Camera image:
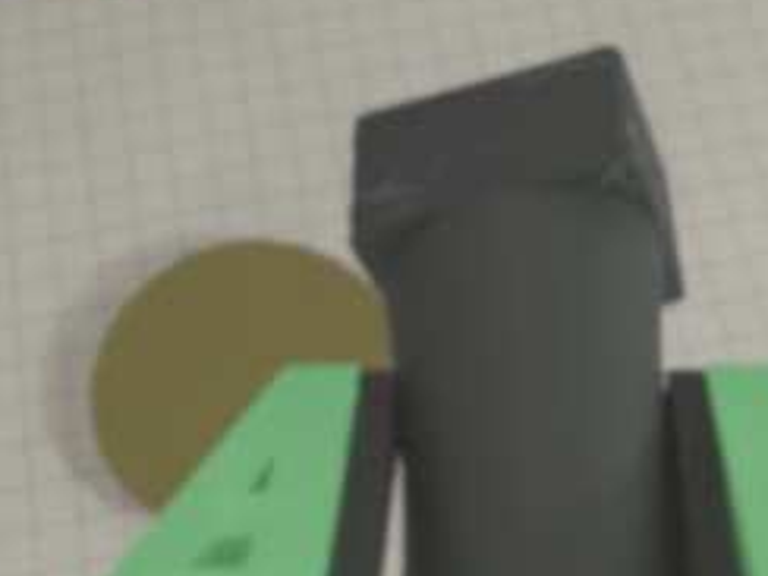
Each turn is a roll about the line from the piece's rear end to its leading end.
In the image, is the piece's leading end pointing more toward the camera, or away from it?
away

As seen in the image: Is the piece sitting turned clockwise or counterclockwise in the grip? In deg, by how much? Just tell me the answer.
18° counterclockwise

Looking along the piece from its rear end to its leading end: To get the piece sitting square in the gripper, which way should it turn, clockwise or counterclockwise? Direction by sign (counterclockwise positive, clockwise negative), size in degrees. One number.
-18
